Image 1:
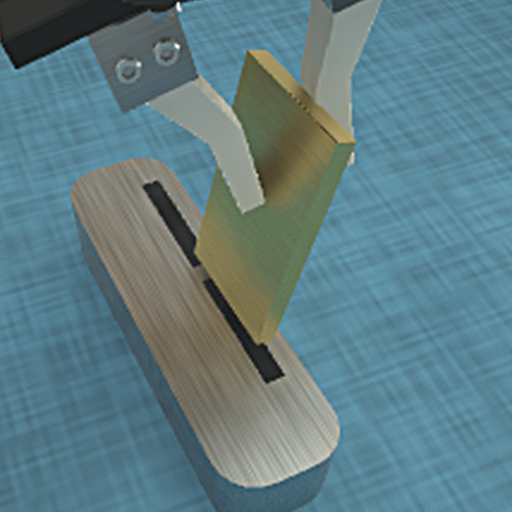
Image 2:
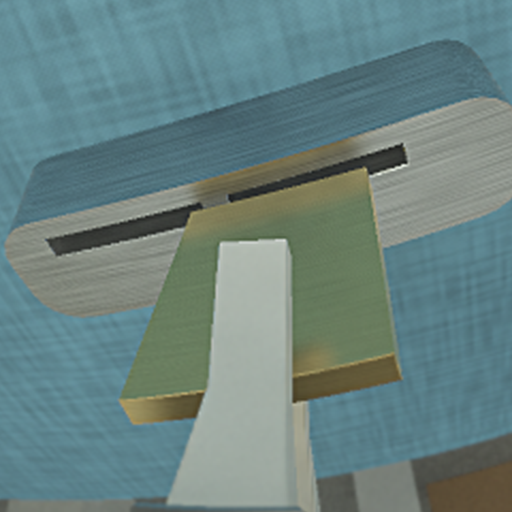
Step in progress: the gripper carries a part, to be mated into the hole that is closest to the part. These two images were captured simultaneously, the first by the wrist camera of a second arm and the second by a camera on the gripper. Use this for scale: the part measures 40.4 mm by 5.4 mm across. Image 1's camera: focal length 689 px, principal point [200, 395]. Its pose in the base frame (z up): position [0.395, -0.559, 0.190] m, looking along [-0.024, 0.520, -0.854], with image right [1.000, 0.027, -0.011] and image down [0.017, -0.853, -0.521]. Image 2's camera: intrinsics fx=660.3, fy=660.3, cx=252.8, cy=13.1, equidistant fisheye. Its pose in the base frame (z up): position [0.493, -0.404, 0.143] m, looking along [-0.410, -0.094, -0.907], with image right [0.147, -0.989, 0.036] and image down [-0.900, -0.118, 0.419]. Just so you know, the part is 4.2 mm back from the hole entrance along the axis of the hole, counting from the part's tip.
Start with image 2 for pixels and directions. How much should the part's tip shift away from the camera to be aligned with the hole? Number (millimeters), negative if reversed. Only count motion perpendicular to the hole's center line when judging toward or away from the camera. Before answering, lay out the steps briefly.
Image 2: tip at [280, 201], hole at [317, 181]
Image 1: tip at [231, 295], hole at [242, 326]
Let g be the gap along the axis, d the offset away from image 2's camera, and s the offset to the right in image 2
s ≈ -8.9 mm
In image 2 it looks 2.9 mm out along the axis: 0.64 g + 0.76 d + 0.04 s = 2.9
In image 1 it looks 9.0 mm out along the axis: 0.6 g - 0.27 d - 0.75 s = 9.0
Solving: g = 4.2 mm, d = 0.7 mm
Answer: -0.7
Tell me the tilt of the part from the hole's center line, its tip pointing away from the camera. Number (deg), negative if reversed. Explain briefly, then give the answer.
Tip at [280, 201]
10 mm back along its center line: [277, 222]
If it were straight, that would be at [283, 232]
The difference has a component of 8.8 px toward the camera
At about 3.43 px/mm, that's 8.8 / 3.43 = 2.6 mm
Its tail end leans asin(2.6 / 10) = 15° that way, so its tip points away from the camera
Answer: 15
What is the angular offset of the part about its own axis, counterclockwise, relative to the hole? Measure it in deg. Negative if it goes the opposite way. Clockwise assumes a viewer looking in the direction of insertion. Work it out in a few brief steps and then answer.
Across its tip, its midline runs from [195, 221] to [369, 177]
Matched to the hole, that would run from [195, 221] to [369, 177]
So it's rolled about 0°
Answer: 0
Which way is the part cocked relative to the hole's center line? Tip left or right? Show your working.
Tip at [280, 201]
10 mm back along its center line: [277, 222]
If it were straight, that would be at [283, 232]
The difference has a component of 4.3 px left
At about 4.82 px/mm, that's 4.3 / 4.82 = 0.9 mm
Its tail end leans asin(0.9 / 10) = 5° that way, so its tip points right
Answer: right
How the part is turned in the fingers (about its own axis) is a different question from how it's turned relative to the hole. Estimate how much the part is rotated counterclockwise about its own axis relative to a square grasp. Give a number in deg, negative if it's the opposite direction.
11
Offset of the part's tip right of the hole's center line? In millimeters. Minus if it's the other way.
-8.9
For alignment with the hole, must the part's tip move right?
yes
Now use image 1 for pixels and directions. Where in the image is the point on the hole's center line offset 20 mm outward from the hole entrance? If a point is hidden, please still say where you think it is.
[244, 281]
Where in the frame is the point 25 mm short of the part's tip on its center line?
[254, 225]
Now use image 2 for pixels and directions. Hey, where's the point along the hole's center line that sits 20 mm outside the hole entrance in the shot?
[329, 242]
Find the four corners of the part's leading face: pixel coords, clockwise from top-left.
[191, 211], [365, 166], [372, 188], [199, 231]
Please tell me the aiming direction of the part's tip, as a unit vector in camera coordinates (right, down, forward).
[0.09, -0.19, 0.98]
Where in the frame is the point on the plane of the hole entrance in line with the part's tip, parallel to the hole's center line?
[279, 189]
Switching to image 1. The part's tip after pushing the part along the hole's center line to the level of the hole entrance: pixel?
[231, 304]
